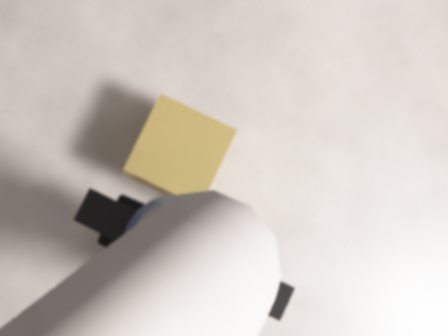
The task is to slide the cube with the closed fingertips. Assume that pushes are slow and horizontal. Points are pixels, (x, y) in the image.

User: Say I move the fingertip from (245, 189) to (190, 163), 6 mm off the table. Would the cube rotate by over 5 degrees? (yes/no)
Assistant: no
